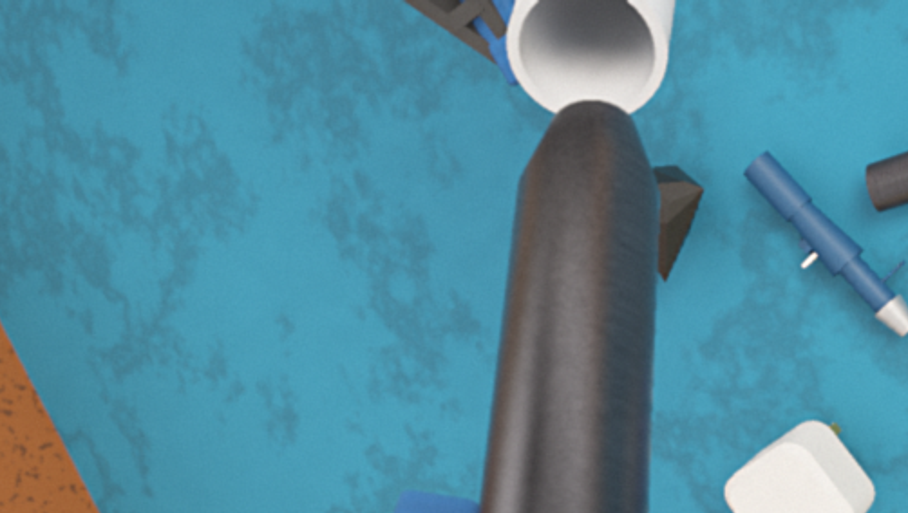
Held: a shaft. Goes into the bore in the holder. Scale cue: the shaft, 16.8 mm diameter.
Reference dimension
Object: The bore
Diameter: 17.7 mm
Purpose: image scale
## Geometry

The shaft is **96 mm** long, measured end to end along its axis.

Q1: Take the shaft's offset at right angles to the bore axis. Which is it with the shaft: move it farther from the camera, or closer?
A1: Move it closer to the camera, 2.1 mm.
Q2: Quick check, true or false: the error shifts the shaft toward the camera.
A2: False
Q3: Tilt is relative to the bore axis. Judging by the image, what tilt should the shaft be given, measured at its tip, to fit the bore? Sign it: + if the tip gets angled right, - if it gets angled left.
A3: 5.4°
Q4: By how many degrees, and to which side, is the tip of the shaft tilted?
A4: 5.4° to the left
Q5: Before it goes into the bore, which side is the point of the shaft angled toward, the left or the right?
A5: It's angled toward the left.
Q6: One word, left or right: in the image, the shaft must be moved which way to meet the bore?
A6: left
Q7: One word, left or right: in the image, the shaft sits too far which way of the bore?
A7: right
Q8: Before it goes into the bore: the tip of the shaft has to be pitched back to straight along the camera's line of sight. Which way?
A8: Away from the lens
